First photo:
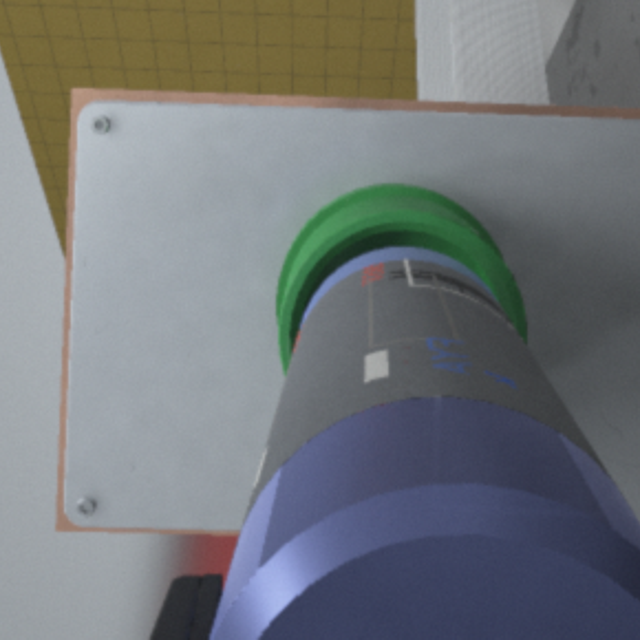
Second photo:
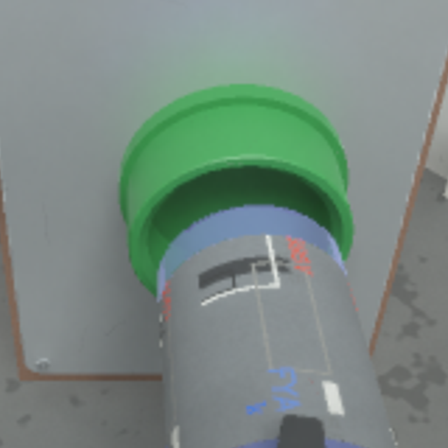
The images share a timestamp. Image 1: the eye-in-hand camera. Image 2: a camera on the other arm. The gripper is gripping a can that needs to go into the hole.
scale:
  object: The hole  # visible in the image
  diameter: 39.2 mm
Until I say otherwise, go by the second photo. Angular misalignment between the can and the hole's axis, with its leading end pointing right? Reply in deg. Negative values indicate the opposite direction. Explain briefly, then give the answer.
Leading end at (247, 271)
30 mm back along its center line: (265, 380)
If it were straight, that would be at (264, 385)
The difference has a component of 2.3 px right
At about 5.61 px/mm, that's 2.3 / 5.61 = 0.4 mm
Its rear end leans asin(0.4 / 30) = 1° that way, so its leading end points left
Answer: -1
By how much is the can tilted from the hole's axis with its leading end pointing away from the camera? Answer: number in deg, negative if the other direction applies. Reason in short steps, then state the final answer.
If it were straight, the can would be seen about 45° from end-on
It's seen about 42° from end-on
Its rear end leans 45 - 42 = 3° towards the camera, so its leading end points away from the camera
Answer: 3
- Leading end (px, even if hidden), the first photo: (403, 350)
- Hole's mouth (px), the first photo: (403, 335)
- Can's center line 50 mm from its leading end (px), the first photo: (432, 549)
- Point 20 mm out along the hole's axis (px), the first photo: (417, 382)
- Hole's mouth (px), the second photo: (239, 246)
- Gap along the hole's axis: 8.9 mm
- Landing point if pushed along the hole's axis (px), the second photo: (243, 242)
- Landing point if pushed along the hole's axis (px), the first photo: (398, 331)
